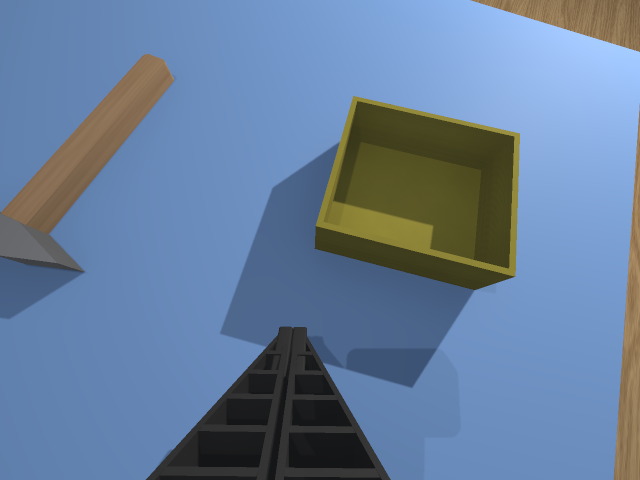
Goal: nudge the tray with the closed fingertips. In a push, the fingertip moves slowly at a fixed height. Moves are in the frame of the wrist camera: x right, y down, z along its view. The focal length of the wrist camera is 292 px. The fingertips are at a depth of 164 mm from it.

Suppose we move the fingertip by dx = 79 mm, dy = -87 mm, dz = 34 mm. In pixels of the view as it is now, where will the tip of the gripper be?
(414, 195)

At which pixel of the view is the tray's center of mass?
(411, 197)

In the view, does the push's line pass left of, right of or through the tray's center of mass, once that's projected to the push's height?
Through it

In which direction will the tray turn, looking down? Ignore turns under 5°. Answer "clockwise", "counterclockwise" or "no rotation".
no rotation
